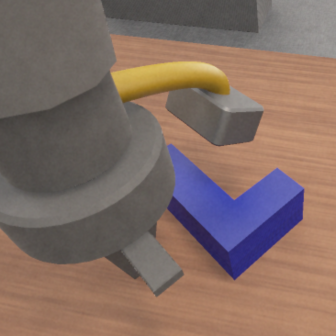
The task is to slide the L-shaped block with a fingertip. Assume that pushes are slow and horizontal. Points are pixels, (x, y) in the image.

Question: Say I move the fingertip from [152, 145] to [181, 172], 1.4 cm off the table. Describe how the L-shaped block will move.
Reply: It slides along with almost no turn.
